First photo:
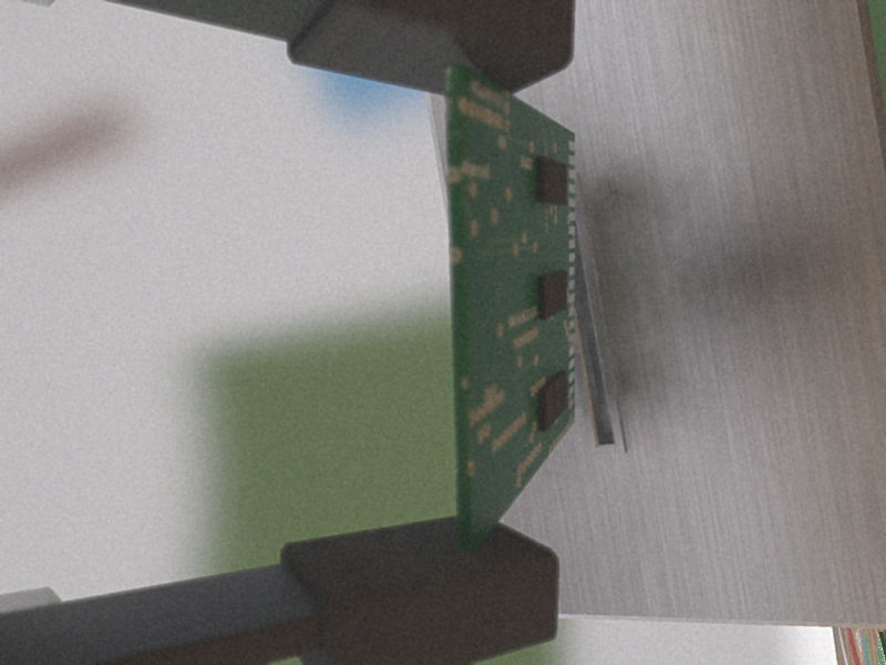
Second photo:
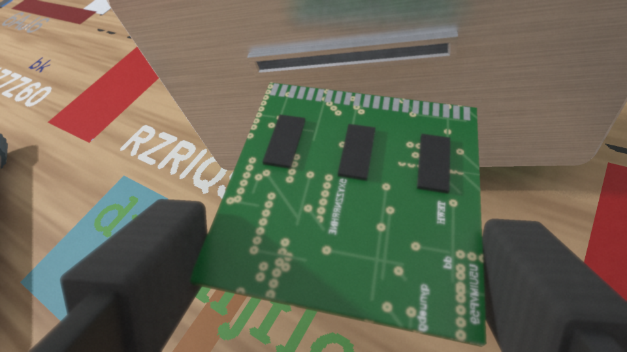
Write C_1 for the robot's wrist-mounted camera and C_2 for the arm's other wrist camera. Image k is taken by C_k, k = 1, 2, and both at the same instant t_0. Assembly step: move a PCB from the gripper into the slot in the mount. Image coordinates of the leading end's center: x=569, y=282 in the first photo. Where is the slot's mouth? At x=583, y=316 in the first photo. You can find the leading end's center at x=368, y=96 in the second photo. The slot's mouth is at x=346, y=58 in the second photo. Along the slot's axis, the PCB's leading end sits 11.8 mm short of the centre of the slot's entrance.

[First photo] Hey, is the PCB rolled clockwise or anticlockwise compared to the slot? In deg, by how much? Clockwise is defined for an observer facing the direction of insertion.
11° clockwise
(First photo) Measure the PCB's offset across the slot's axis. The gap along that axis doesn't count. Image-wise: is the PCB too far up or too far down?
Too far up
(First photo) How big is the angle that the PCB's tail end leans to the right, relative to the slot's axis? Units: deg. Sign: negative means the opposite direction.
1
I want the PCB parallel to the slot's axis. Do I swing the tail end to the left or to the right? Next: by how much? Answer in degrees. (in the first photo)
1° left
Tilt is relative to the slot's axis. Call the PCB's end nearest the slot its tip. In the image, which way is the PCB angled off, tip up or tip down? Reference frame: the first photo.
Tip up
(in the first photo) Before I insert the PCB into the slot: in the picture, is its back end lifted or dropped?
Dropped
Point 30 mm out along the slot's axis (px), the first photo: x=533, y=329
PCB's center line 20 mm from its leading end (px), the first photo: x=534, y=295
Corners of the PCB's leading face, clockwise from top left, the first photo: x=564, y=136, x=574, y=135, x=574, y=419, x=564, y=418
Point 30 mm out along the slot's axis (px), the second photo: x=331, y=160
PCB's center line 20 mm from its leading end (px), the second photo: x=354, y=172
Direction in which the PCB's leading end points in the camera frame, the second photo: [0.21, -0.81, 0.55]
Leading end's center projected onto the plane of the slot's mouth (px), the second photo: x=371, y=61
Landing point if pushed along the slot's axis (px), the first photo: x=585, y=281
